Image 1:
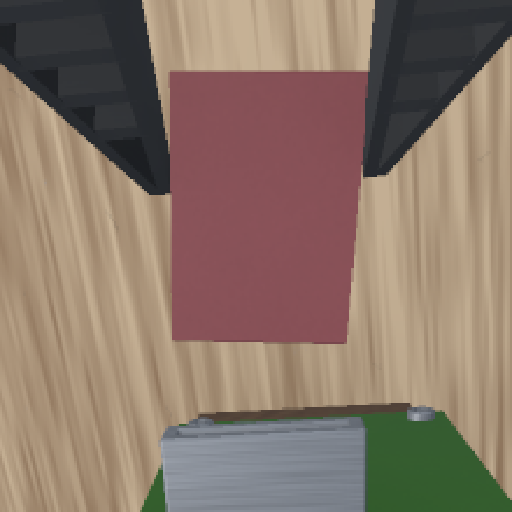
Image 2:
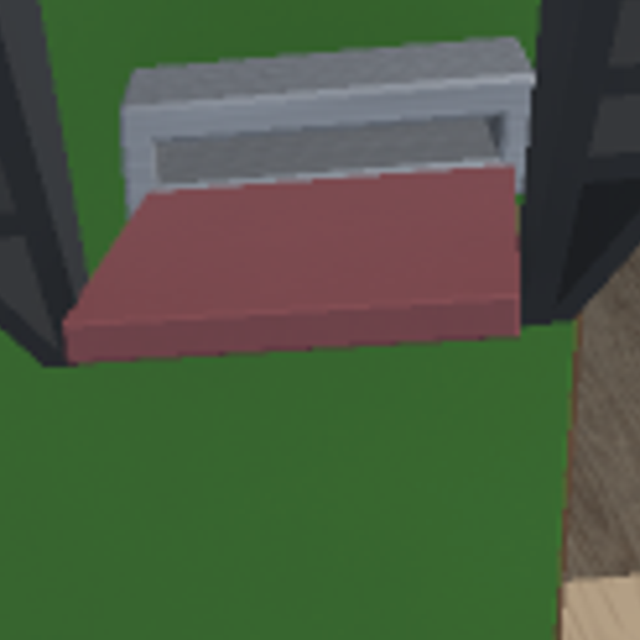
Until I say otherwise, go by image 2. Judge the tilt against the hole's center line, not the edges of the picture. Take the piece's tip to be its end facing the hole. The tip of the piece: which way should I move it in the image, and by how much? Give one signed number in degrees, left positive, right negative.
5°
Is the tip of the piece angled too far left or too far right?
Too far right
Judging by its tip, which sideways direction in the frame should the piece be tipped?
Left
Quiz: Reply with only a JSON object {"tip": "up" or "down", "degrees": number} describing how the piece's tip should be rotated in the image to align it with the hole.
{"tip": "up", "degrees": 2}
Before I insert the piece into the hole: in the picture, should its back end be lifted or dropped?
Dropped
